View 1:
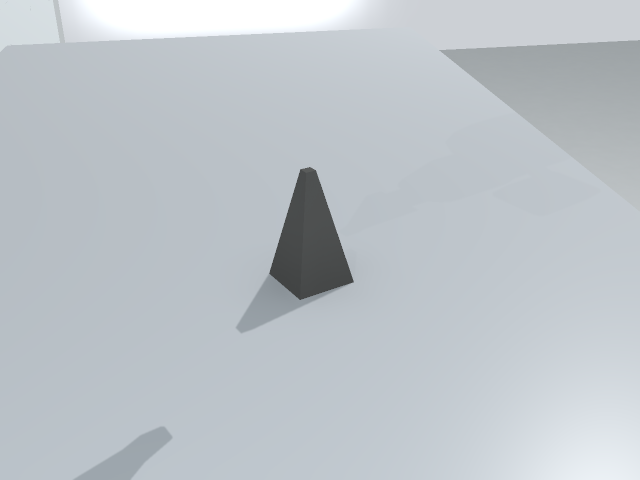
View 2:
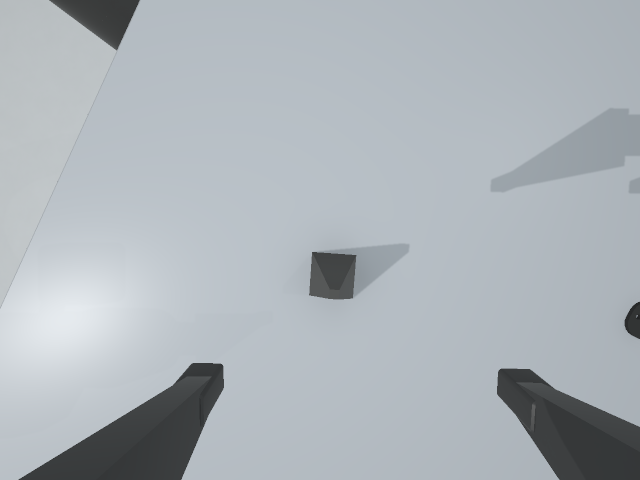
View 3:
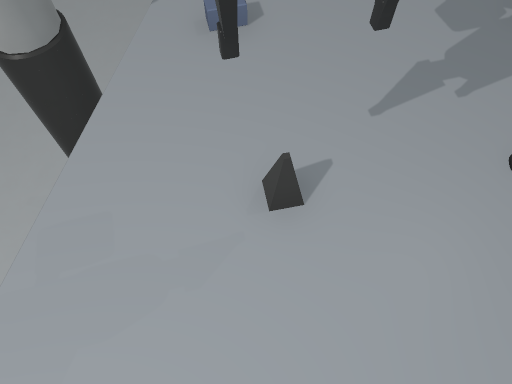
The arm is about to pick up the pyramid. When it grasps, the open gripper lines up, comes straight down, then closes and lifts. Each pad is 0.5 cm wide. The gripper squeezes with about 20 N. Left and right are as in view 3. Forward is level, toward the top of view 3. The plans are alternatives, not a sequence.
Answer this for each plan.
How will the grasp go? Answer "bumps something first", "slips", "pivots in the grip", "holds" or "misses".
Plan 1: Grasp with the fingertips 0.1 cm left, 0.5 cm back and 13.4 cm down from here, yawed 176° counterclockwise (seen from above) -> holds
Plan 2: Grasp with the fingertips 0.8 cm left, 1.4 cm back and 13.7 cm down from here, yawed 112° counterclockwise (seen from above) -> slips
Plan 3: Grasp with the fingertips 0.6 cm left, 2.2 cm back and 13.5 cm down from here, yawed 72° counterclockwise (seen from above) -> holds
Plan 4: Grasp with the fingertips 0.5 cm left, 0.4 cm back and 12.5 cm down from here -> holds
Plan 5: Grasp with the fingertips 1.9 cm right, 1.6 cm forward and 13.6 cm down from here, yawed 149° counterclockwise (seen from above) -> misses
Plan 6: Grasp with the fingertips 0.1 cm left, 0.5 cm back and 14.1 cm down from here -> holds
